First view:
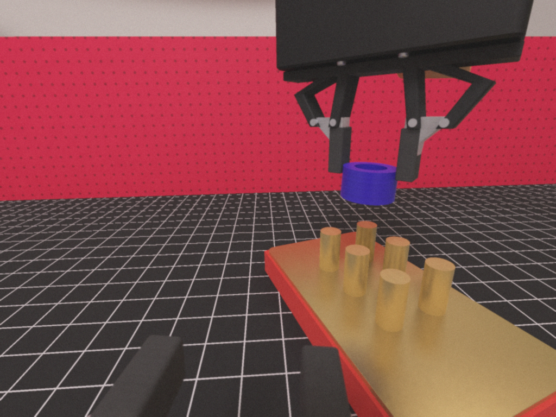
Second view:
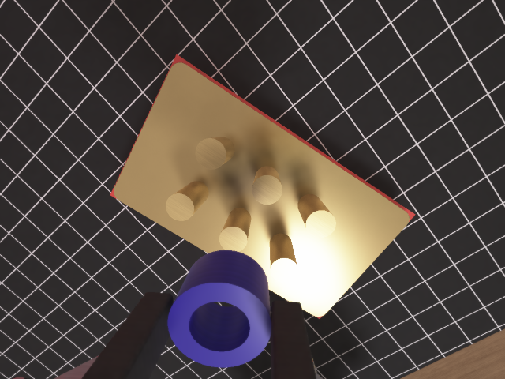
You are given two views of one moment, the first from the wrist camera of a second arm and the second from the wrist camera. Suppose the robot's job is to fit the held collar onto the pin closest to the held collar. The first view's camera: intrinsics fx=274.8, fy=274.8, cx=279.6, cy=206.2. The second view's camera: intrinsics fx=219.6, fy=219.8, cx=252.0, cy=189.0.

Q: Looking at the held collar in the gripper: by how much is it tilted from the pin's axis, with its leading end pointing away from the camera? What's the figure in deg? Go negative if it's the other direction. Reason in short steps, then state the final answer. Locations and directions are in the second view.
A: If it were straight, the held collar would be seen about 39° from end-on
It's seen about 39° from end-on
Its back end leans 39 - 39 = 0°
Answer: 0

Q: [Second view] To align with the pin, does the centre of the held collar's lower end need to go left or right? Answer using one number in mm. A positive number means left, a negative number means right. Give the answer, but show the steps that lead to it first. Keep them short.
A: Leading end at [227, 286], pin at [233, 239]
Gap along the axis ≈ 41.2 mm
Pushed straight on, it lands at [238, 240]
Its miss has a component of 5.7 px right
Scale that way ≈ 1.64 px/mm
Offset = 5.7 / 1.64 = 3.5 mm
Answer: 3.5
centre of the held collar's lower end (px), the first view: [366, 196]
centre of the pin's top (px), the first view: [357, 249]
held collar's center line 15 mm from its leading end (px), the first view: [369, 175]
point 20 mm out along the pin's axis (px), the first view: [359, 224]
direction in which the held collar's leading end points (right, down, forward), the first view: [-0.02, 0.94, 0.34]
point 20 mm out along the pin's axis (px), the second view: [227, 257]
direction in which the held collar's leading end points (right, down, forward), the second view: [0.02, -0.25, 0.97]
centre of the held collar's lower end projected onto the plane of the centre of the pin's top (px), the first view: [361, 251]
